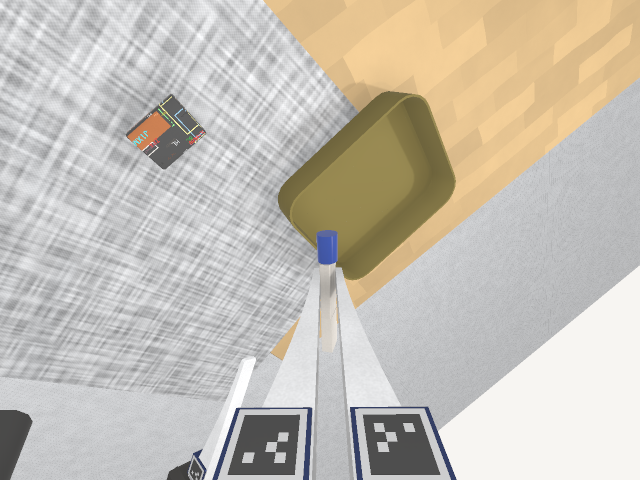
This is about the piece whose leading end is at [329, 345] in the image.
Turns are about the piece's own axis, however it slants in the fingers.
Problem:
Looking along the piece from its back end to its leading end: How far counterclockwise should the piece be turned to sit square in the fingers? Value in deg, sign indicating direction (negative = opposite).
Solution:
14.7

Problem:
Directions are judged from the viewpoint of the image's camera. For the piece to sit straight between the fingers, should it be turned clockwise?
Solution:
no

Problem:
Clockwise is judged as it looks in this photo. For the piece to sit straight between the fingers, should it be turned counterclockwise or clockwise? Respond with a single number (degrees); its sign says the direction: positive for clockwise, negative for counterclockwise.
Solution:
-14.7

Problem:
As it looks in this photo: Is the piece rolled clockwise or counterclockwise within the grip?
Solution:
clockwise

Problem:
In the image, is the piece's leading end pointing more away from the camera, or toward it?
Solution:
away
